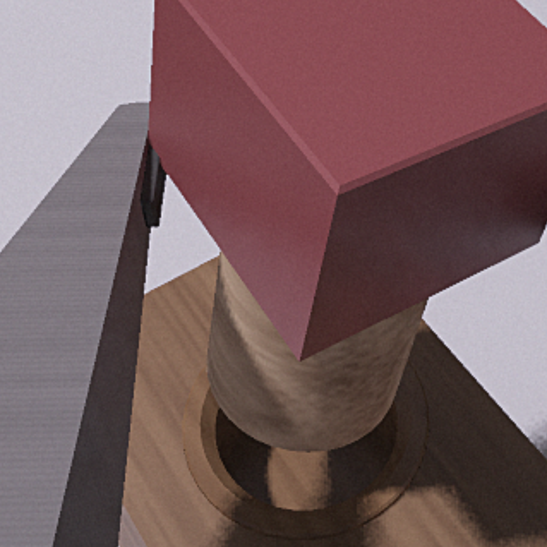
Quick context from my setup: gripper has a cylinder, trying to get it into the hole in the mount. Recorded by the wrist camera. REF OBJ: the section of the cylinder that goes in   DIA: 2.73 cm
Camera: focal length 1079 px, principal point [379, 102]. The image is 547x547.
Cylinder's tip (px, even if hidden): [301, 371]
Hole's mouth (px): [306, 415]
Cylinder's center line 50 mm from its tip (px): [359, 123]
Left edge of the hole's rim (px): [213, 424]
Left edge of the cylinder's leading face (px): [219, 371]
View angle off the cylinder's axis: 33.3°
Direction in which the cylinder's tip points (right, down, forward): [-0.18, 0.72, 0.67]
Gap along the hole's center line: 12.1 mm
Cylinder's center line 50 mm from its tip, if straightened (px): [284, 121]
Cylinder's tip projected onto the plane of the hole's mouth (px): [304, 415]
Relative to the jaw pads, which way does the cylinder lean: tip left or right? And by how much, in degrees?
Left, 9.6°
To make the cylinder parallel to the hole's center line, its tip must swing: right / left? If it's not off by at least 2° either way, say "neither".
Right
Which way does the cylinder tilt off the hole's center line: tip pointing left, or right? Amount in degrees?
Left, 9.6°
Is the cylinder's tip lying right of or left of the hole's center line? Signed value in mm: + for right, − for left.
-0.2
